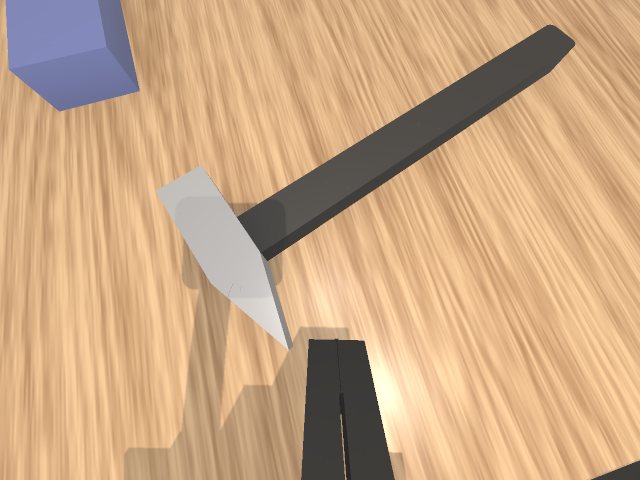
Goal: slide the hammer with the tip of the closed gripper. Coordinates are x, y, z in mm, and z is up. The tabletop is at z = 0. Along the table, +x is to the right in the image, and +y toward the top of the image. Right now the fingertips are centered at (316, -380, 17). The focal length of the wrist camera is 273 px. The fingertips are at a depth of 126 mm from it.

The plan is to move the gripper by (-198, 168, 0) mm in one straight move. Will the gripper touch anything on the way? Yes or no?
Yes

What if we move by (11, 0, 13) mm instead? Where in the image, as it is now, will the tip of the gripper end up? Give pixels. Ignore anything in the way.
(364, 350)

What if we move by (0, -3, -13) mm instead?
(334, 352)
